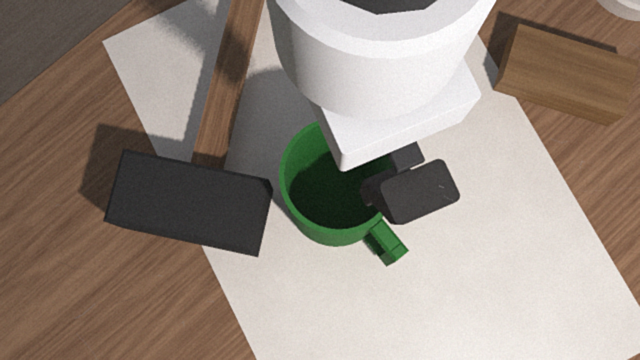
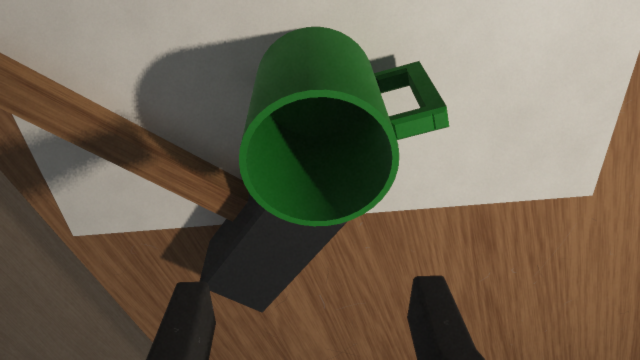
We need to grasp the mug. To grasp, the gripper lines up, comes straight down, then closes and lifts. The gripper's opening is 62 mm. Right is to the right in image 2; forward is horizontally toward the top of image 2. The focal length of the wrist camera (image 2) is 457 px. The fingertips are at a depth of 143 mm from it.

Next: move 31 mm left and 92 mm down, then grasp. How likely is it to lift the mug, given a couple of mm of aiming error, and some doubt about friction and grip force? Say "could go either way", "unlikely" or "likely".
could go either way

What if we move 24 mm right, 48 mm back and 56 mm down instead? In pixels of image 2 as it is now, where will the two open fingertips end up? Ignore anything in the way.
(296, 279) and (426, 276)

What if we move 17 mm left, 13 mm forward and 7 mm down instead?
(156, 257) and (357, 252)

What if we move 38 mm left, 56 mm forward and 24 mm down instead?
(65, 108) and (284, 104)

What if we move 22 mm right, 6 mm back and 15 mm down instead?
(284, 279) and (461, 274)

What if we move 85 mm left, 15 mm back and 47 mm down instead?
(27, 243) and (179, 240)

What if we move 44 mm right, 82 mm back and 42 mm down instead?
(338, 347) and (463, 344)

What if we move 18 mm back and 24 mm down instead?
(228, 286) and (392, 282)

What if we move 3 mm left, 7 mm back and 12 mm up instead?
(199, 352) and (405, 346)
